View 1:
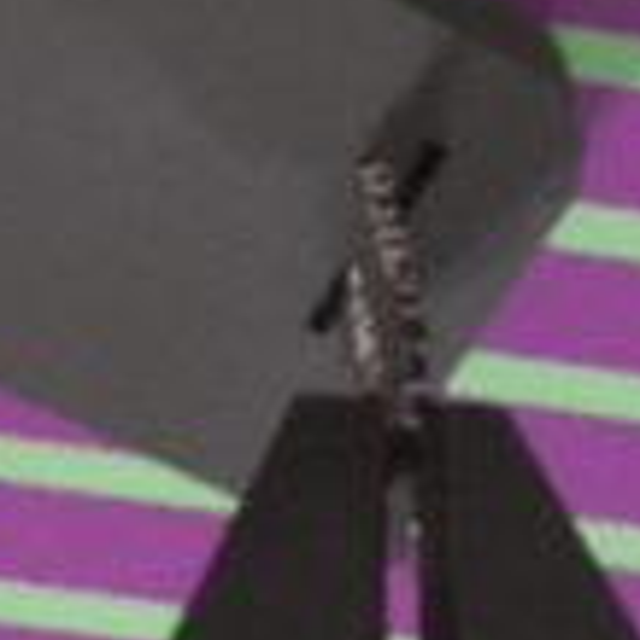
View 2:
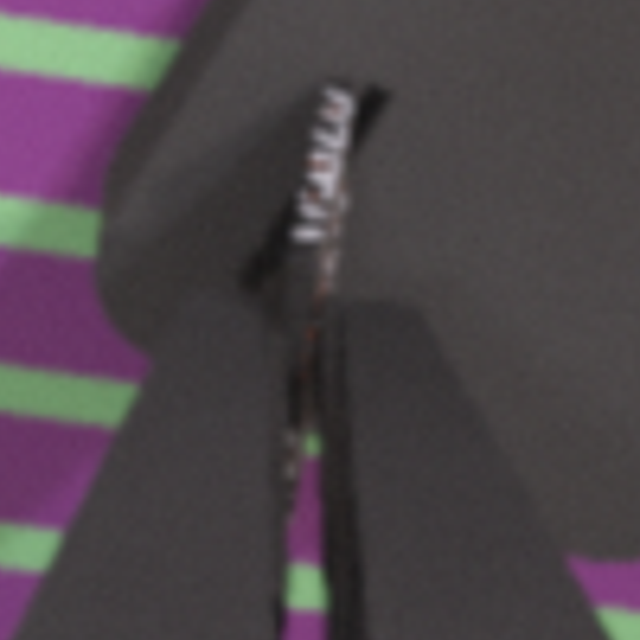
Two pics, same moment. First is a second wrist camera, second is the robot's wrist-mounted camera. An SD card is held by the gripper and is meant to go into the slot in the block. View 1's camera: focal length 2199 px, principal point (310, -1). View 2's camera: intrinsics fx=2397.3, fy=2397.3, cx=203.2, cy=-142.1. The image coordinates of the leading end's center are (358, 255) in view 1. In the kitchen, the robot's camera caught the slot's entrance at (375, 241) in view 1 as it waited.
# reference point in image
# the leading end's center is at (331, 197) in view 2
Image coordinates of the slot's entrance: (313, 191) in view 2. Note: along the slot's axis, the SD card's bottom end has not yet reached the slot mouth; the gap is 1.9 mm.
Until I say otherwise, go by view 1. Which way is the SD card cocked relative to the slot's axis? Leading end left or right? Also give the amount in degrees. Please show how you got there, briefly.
Leading end at (358, 255)
30 mm back along its center line: (404, 443)
If it were straight, that would be at (358, 431)
The difference has a component of 45.2 px right
At about 11.7 px/mm, that's 45.2 / 11.7 = 3.9 mm
Its tail end leans asin(3.9 / 30) = 7° that way, so its leading end points left
Answer: left, 7°
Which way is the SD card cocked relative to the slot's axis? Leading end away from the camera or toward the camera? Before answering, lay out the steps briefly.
Leading end at (358, 255)
30 mm back along its center line: (404, 443)
If it were straight, that would be at (358, 431)
The difference has a component of 13.9 px away from the camera
At about 9.71 px/mm, that's 13.9 / 9.71 = 1.4 mm
Its tail end leans asin(1.4 / 30) = 3° that way, so its leading end points toward the camera
Answer: toward
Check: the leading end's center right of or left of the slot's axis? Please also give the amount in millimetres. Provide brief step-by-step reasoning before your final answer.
Leading end at (358, 255), slot at (375, 241)
Gap along the axis ≈ 1.9 mm
Pushed straight in, it lands at (358, 246)
Its miss has a component of 16.9 px left
Scale that way ≈ 10.15 px/mm
Offset = 16.9 / 10.15 = 1.7 mm
Answer: left, 1.7 mm
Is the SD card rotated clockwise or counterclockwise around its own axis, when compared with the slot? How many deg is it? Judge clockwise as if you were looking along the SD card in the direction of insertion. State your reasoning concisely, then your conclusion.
Across its leading end, its midline runs from (348, 255) to (369, 255)
Matched to the slot, that would run from (349, 251) to (367, 259)
So it's rolled about 26° counterclockwise
Answer: counterclockwise, 26°
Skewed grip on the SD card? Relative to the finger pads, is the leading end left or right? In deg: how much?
left, 8°
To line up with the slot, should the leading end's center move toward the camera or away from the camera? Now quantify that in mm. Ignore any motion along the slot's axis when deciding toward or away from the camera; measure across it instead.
toward, 0.6 mm
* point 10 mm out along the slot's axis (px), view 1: (376, 293)
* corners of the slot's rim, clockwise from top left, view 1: (426, 140), (449, 151), (326, 337), (304, 327)
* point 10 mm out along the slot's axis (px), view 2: (315, 251)
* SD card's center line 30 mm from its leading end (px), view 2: (294, 379)
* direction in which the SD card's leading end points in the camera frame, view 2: [0.15, -0.35, 0.92]
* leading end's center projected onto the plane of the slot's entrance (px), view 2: (331, 186)
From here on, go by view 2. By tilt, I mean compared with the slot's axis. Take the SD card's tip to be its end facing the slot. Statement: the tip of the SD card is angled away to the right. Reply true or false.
true
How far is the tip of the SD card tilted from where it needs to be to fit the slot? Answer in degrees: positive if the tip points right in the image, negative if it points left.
+7°
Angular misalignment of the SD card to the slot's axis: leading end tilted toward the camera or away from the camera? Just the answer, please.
away
